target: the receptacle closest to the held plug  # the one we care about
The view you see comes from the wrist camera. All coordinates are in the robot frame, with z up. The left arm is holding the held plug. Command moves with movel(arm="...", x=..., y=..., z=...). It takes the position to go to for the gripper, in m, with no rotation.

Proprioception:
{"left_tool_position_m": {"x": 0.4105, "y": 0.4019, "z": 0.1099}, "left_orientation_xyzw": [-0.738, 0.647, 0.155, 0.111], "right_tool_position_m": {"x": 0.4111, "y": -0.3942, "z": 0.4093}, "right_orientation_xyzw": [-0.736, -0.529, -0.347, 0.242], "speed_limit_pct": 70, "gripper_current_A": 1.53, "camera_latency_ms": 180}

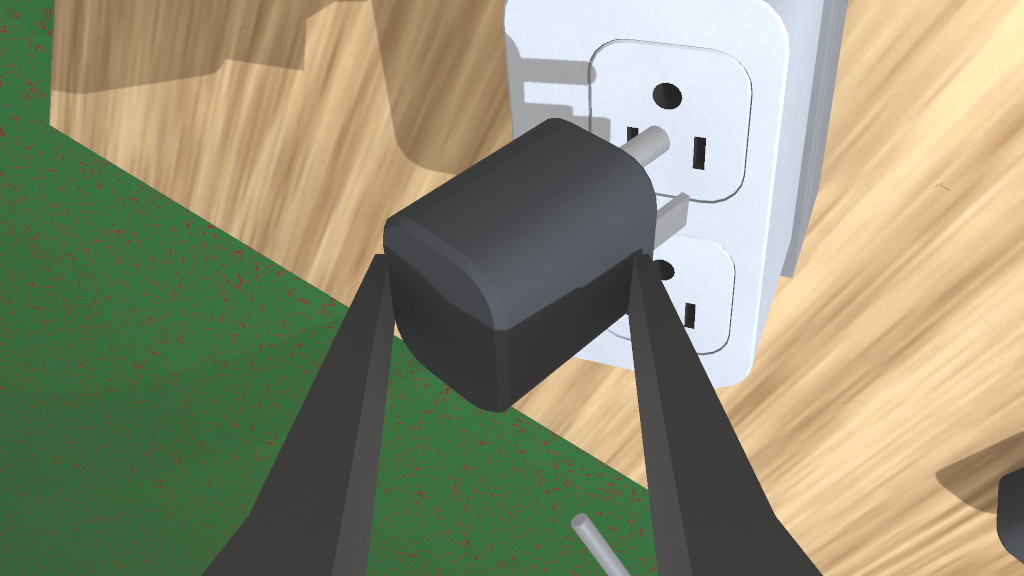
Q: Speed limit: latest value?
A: 70%

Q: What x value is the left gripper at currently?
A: 0.4105 m

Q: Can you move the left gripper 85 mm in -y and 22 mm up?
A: movel(arm="left", x=0.4105, y=0.3169, z=0.1319)
